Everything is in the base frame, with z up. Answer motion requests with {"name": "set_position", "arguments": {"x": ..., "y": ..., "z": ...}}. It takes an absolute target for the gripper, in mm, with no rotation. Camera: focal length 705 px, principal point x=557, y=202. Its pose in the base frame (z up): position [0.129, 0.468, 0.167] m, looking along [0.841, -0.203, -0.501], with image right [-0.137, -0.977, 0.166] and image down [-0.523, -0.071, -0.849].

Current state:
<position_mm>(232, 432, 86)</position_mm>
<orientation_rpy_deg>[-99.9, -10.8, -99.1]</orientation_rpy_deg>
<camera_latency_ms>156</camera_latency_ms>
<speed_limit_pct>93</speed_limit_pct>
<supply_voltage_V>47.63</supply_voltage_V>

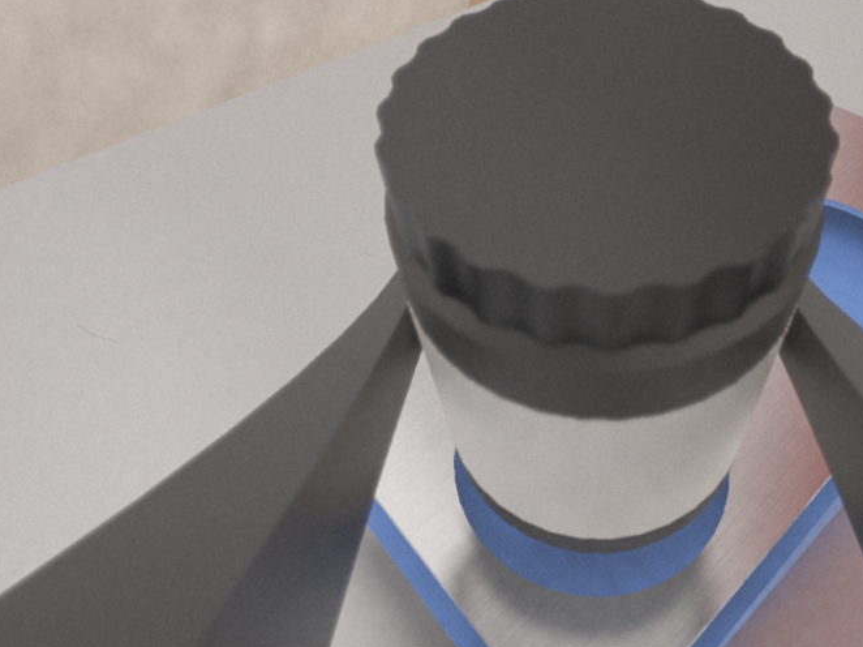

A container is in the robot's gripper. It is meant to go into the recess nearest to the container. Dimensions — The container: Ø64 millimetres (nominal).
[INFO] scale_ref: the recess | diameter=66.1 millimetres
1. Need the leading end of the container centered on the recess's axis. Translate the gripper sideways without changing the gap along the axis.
{"name": "set_position", "arguments": {"x": 231, "y": 432, "z": 86}}
